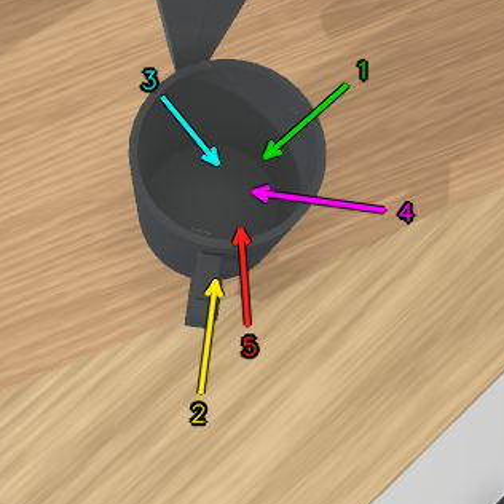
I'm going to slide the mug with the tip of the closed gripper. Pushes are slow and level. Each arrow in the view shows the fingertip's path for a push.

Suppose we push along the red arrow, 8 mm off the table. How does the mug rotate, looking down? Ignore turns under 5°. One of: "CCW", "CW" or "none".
CCW
